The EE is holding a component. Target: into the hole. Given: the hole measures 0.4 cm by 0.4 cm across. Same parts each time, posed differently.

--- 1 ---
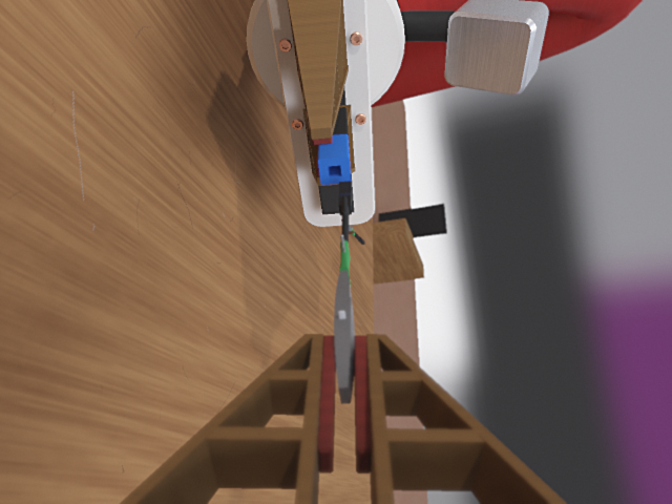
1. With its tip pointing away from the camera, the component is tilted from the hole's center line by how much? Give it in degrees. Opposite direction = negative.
+10
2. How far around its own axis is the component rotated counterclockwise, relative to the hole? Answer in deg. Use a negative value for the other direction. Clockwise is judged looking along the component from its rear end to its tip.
+2
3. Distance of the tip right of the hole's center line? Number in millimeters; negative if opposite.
+3

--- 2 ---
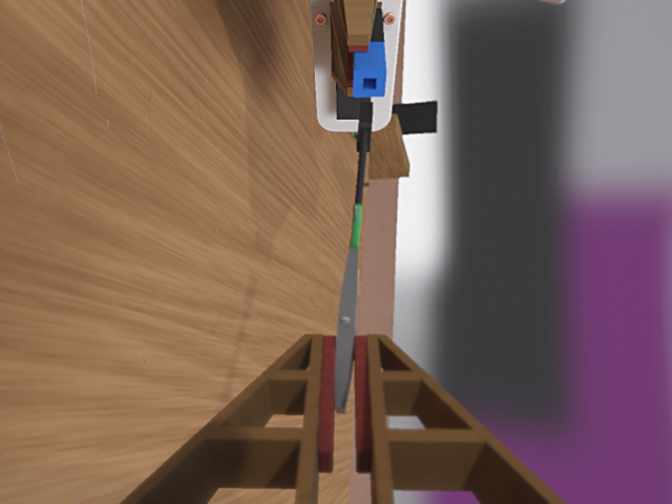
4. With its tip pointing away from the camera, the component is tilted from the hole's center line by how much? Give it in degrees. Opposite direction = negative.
0
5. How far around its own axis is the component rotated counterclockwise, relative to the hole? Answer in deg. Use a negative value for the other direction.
+2
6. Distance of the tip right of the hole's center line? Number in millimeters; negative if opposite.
-1

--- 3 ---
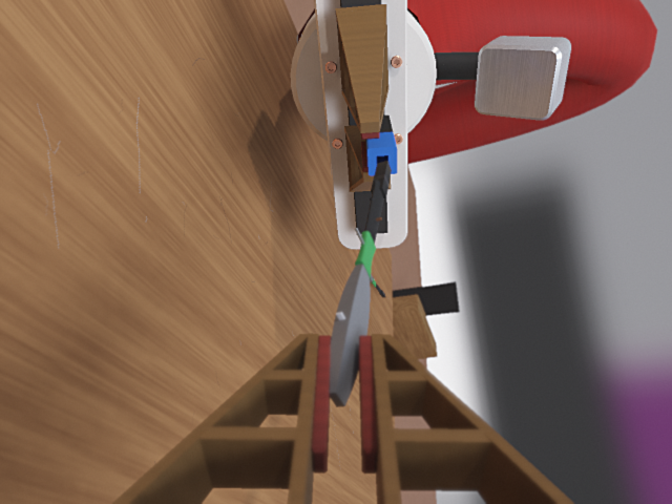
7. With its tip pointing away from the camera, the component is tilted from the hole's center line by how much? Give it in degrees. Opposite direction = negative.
-4
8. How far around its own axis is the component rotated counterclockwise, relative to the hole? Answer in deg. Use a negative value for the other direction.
+18

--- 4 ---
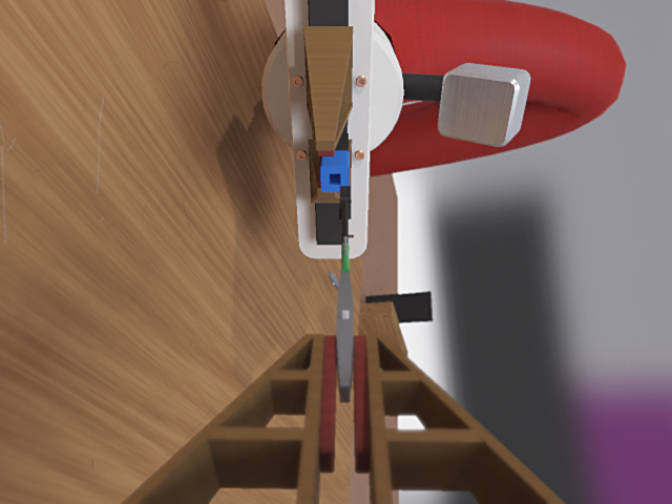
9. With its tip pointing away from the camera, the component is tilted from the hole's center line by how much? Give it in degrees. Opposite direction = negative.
+1
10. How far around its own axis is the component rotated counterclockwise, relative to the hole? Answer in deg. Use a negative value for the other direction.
0
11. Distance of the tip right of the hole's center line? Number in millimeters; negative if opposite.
+4

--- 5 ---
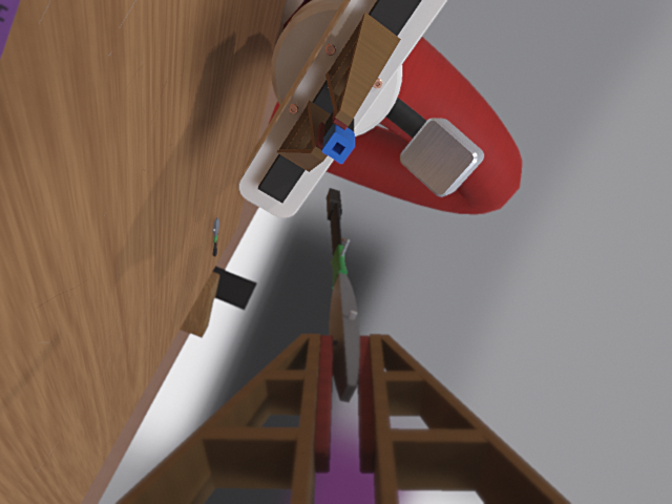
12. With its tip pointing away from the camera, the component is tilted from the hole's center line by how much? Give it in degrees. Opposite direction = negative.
+2
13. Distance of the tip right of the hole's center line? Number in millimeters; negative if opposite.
-1

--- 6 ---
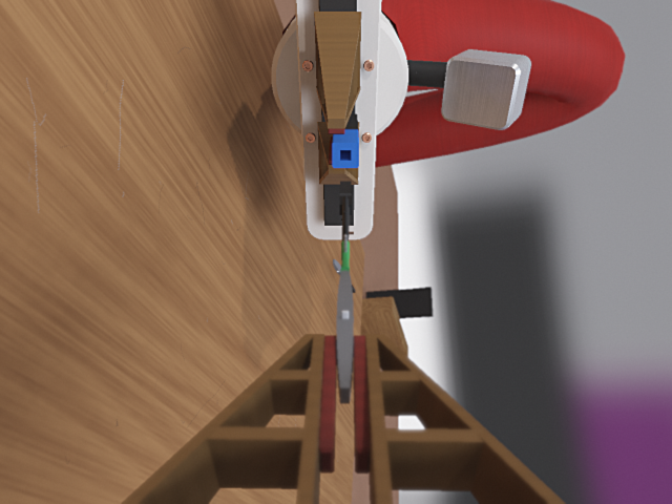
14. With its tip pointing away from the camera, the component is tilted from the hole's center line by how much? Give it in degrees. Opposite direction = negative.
0
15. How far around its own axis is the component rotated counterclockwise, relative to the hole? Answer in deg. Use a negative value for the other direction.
0
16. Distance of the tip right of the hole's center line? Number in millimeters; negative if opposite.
0

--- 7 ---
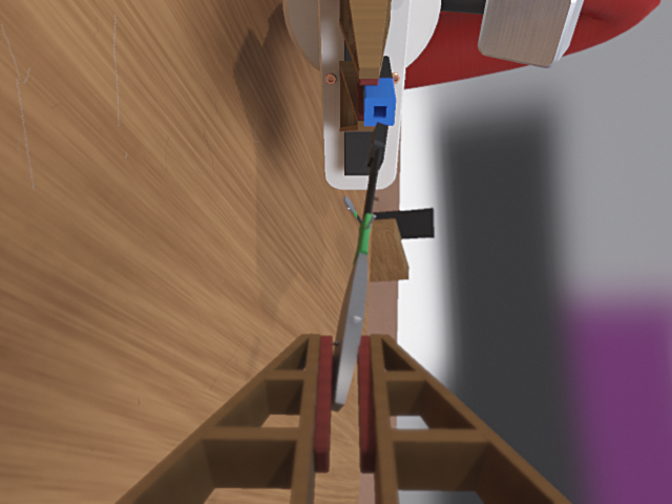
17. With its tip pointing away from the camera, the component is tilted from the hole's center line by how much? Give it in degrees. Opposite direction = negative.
-6
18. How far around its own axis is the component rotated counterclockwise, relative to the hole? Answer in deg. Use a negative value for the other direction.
-17
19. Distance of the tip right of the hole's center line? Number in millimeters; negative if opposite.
0

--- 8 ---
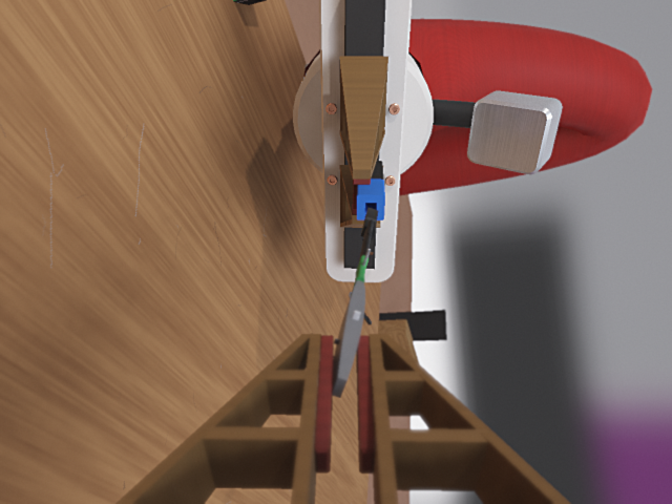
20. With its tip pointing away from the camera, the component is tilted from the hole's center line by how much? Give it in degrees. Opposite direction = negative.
+6
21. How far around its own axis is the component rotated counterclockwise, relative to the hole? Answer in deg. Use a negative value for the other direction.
-16
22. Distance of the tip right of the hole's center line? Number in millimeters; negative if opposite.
0
